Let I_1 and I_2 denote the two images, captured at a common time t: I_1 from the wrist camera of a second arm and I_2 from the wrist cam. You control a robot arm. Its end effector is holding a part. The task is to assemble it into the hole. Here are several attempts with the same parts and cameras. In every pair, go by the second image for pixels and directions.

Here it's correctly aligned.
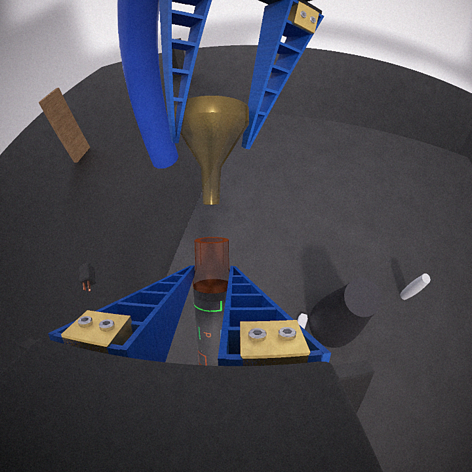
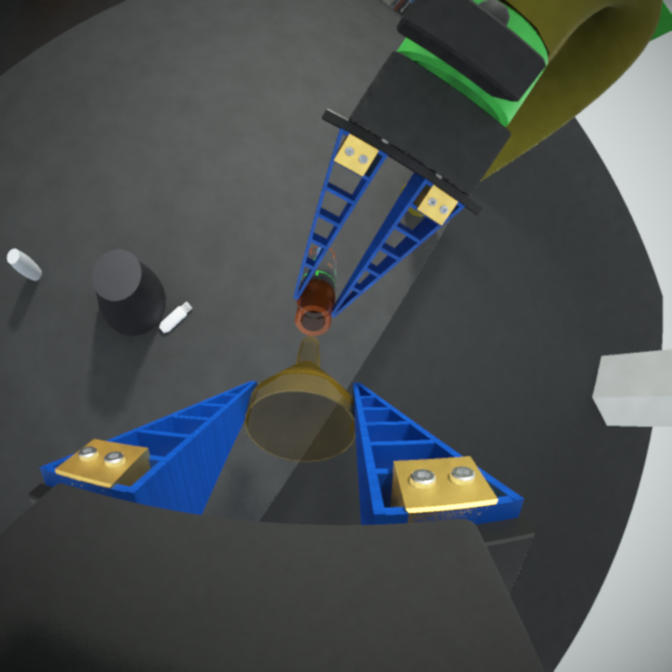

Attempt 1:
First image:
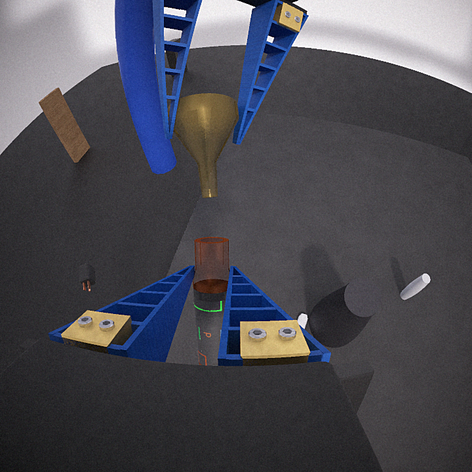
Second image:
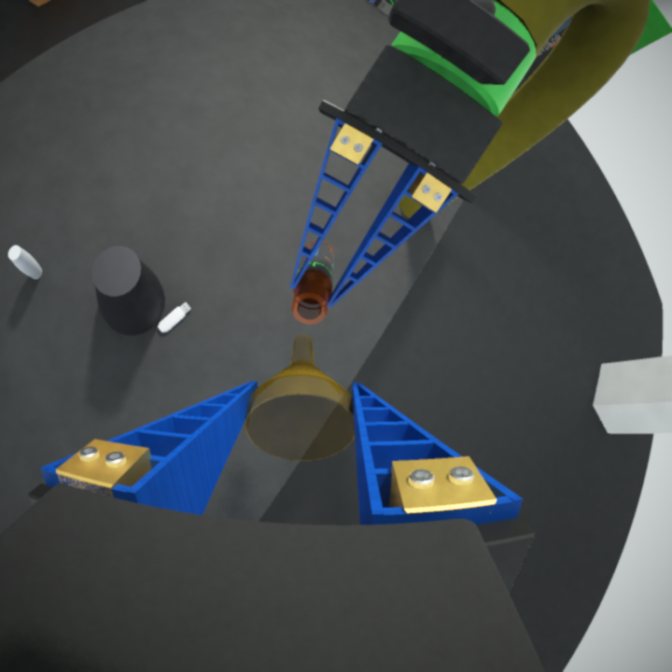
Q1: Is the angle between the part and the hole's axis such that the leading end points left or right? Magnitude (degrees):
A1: left, 5°

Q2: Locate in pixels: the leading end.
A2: (303, 341)

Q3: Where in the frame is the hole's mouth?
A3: (309, 309)

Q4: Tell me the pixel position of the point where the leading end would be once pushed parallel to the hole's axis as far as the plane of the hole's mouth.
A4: (307, 316)

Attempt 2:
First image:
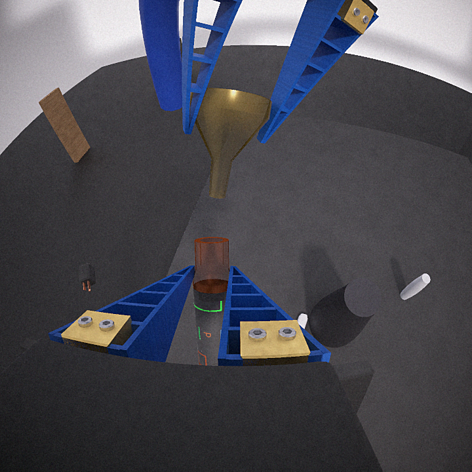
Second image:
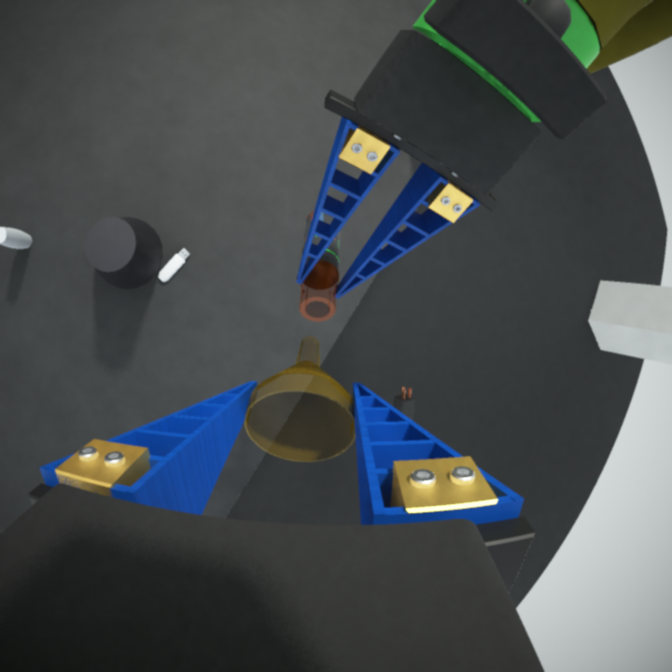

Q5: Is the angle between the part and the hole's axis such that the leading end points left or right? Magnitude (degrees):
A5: right, 2°

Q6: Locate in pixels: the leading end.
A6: (310, 343)

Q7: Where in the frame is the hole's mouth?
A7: (317, 309)

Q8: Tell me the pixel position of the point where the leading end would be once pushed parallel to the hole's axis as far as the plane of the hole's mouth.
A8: (312, 306)
